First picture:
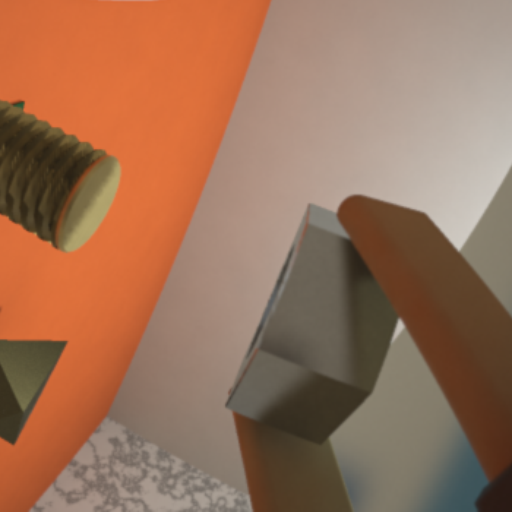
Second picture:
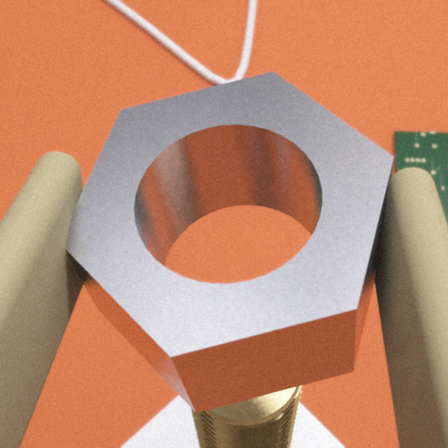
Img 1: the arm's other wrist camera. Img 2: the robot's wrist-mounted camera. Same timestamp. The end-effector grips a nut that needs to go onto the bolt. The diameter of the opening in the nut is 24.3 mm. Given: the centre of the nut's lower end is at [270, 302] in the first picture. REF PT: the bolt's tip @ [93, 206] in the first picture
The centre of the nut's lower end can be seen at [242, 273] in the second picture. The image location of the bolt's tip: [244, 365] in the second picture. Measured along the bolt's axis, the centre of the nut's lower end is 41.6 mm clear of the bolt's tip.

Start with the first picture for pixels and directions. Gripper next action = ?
Tilt the nut's back end 5.8° toward the bottom of the picture, pivoting on its leading end. Then guide it straight on.
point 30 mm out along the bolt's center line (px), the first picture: [219, 275]
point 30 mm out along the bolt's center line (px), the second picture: [243, 304]
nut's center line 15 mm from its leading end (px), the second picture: [231, 221]
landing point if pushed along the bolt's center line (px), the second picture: [244, 364]
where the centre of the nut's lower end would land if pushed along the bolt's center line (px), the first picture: [93, 206]

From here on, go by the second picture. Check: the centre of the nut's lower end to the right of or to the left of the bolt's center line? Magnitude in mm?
0.0 mm
